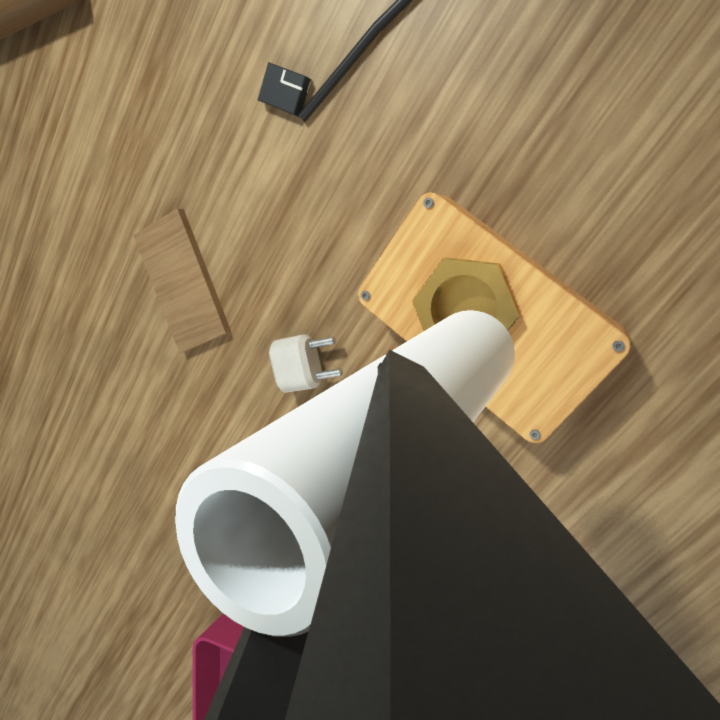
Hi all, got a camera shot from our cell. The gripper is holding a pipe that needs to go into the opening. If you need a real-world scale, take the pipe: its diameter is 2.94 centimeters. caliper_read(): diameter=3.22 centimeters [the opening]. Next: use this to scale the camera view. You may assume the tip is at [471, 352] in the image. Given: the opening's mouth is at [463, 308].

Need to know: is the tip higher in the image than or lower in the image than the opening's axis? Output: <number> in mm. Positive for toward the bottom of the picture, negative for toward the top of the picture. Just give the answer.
+6.7
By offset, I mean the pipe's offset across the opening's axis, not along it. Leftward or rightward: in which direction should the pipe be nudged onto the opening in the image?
Leftward
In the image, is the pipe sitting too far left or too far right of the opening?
Right
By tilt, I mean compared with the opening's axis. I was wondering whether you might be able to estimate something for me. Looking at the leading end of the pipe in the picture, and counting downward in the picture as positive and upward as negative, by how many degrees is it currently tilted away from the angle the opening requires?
-4°
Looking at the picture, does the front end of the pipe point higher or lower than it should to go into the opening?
higher
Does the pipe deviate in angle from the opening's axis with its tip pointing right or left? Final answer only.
right
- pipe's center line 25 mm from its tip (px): [449, 371]
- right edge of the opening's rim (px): [497, 310]
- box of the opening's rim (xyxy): [430, 274, 497, 342]
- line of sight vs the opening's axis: 14°
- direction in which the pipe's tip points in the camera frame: [0.44, -0.25, 0.86]
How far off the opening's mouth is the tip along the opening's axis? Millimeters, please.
Hard to tell from nearly end-on: roughly 67 to 95 mm. A look from the side would help.
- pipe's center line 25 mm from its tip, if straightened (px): [453, 366]
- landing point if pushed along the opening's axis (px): [506, 325]
